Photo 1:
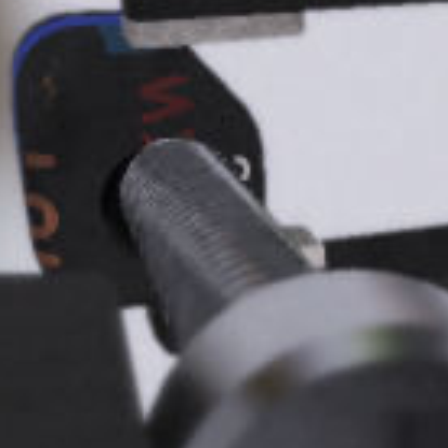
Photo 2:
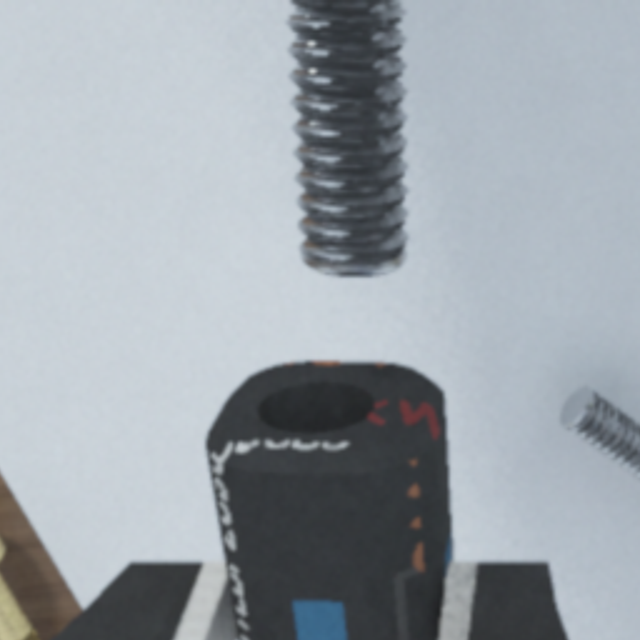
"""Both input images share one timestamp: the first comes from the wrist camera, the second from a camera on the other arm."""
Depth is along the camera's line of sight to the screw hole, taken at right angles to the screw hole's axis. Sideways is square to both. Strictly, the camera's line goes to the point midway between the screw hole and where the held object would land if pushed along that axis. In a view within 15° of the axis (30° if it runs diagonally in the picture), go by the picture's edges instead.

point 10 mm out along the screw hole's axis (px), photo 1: x=178, y=243

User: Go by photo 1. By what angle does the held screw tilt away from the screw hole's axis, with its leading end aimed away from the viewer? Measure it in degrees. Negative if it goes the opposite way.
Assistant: 3

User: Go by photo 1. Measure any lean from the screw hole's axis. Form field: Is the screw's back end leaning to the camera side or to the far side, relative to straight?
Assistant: The back end leans 3° to the camera side.
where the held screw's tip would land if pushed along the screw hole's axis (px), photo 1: x=156, y=153
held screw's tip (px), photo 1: x=178, y=193
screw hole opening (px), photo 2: x=316, y=406
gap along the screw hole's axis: 11.6 mm
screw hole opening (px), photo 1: x=160, y=205
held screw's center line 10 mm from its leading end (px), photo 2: x=349, y=117
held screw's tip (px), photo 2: x=354, y=260
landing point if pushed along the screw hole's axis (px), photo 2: x=367, y=406
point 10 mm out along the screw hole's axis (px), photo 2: x=302, y=281

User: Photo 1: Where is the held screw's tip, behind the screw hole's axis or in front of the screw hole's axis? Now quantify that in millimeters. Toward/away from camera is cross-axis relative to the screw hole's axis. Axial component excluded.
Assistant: in front, 3.6 mm
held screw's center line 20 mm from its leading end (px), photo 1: x=223, y=268

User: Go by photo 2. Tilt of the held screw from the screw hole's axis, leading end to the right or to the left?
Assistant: left

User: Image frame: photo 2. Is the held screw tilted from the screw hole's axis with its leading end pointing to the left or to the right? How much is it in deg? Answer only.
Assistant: left, 3°
